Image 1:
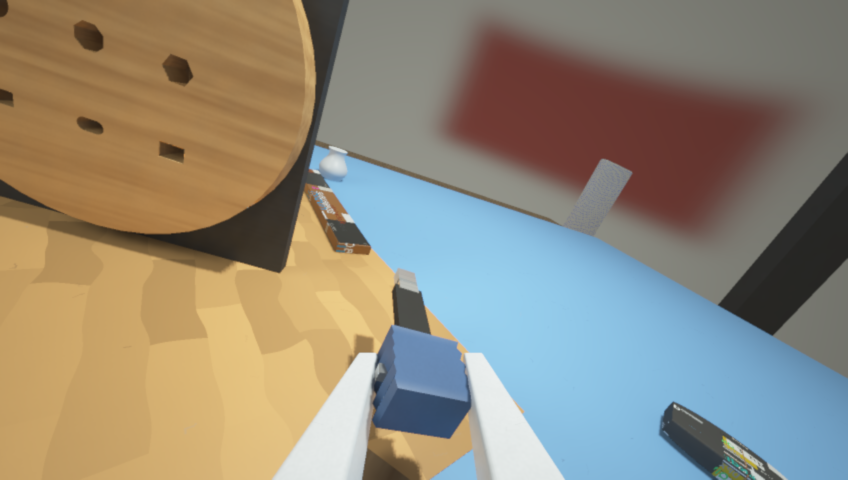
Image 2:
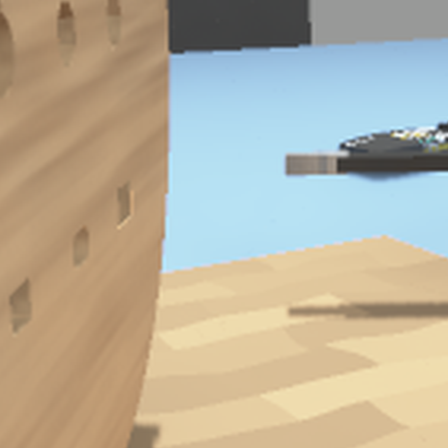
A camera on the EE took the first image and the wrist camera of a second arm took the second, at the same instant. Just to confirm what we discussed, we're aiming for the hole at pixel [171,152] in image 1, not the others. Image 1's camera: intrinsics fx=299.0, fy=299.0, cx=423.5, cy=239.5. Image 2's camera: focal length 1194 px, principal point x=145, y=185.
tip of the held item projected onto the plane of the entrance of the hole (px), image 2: x=220, y=164
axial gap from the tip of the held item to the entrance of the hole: 18.3 mm
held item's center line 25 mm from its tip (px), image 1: x=408, y=306

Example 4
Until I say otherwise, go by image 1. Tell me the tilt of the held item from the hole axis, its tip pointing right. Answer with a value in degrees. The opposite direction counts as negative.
-4
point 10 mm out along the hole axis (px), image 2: x=177, y=202
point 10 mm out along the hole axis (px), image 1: x=154, y=155
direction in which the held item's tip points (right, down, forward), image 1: [-0.14, -0.41, 0.90]
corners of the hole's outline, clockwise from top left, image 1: x=159, y=141, x=184, y=149, x=182, y=163, x=158, y=155
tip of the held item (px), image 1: x=404, y=274
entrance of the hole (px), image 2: x=125, y=203
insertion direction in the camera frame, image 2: [-0.98, 0.01, 0.22]

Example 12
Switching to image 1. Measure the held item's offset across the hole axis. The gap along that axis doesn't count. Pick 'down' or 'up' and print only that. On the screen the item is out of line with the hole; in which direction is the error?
down

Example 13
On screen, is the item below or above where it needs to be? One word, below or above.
below
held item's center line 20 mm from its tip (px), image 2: x=357, y=162
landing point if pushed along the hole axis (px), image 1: x=403, y=258
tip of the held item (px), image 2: x=285, y=164
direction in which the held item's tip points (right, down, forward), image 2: [-0.99, 0.02, 0.14]

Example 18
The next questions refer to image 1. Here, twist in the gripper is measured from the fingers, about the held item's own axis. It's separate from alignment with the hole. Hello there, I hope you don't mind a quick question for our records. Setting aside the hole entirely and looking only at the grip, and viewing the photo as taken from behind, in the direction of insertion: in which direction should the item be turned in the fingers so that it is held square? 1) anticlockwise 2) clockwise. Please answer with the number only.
1

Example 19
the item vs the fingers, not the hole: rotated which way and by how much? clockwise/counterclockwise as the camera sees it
clockwise, 24°

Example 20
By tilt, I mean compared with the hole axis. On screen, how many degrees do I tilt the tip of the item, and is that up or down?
2°, down

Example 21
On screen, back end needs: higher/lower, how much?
Higher, 2°

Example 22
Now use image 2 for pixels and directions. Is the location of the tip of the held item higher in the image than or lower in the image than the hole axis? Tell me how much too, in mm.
8.4 mm higher
